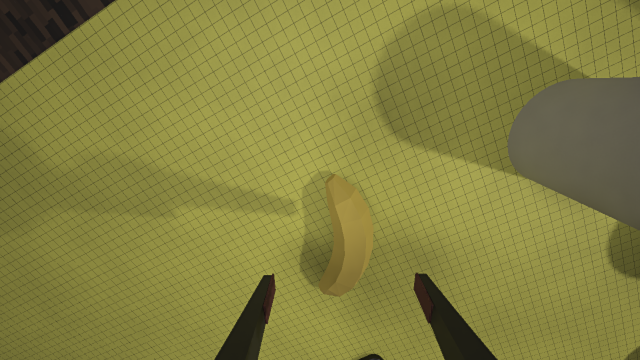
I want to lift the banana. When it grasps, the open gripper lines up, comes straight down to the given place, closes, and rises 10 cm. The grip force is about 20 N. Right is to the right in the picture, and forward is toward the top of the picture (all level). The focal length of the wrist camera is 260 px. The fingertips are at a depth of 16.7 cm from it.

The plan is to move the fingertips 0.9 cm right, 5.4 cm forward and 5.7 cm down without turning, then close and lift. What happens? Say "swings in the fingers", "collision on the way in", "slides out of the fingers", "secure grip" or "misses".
misses

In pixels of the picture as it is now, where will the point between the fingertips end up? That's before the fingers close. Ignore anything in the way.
[353, 172]

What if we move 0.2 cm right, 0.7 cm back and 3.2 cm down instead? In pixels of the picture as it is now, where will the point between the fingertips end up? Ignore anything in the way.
[344, 259]

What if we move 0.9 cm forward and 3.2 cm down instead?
[341, 240]

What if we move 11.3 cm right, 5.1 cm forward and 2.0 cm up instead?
[580, 229]
